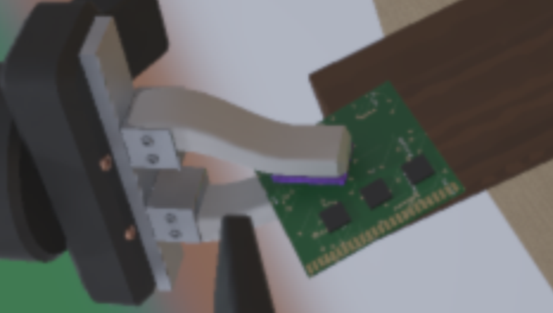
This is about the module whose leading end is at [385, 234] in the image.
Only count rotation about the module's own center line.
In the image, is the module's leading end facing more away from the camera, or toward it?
toward

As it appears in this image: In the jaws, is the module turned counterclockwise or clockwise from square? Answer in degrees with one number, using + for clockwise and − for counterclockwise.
-16.0
